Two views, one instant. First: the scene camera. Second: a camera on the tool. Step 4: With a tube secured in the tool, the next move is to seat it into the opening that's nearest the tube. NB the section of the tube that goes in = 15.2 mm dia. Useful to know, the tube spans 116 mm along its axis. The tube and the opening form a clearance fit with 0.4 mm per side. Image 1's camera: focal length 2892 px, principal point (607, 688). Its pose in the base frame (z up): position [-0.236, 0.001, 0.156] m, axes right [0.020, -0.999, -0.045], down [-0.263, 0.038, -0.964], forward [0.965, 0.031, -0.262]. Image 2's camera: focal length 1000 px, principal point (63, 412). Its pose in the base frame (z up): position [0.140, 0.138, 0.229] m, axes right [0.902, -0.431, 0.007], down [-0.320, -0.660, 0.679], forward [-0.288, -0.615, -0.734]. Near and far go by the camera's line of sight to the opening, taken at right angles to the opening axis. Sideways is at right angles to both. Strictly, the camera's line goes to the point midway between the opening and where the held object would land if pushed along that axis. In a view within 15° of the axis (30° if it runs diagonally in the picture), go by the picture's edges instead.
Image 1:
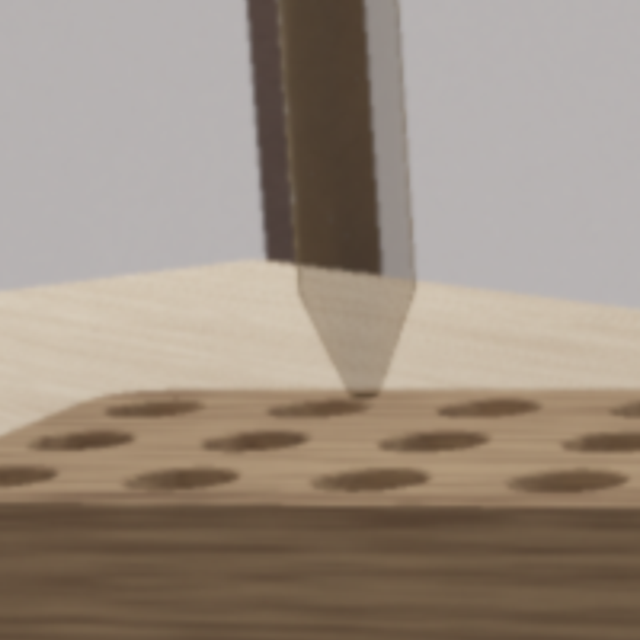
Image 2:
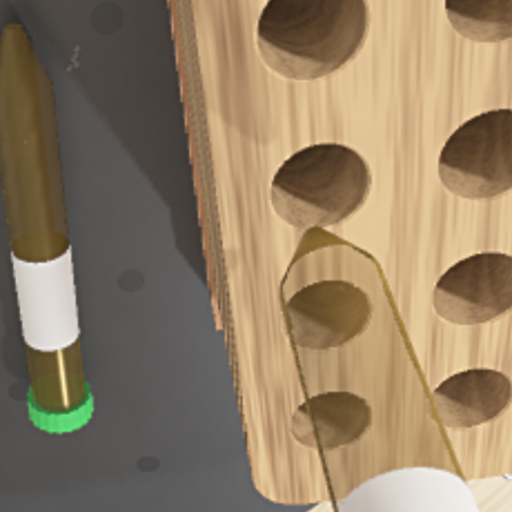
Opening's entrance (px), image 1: (371, 479)
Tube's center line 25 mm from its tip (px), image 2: (346, 337)
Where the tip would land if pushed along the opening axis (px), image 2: (300, 197)
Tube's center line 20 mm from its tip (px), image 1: (354, 242)
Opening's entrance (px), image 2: (319, 189)
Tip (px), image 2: (314, 236)
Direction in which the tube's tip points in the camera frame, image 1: [0.04, 0.96, 0.27]
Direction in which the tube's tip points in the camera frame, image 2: [0.00, -0.68, 0.73]
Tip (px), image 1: (364, 396)
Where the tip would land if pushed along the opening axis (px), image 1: (370, 484)
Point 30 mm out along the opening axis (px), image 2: (360, 297)
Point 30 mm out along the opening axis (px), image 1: (355, 252)
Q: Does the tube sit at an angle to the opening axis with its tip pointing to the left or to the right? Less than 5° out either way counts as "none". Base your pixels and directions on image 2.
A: none
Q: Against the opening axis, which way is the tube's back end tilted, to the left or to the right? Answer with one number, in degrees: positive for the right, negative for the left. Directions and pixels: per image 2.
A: -1
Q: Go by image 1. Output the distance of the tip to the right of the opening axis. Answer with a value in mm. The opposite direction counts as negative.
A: 0
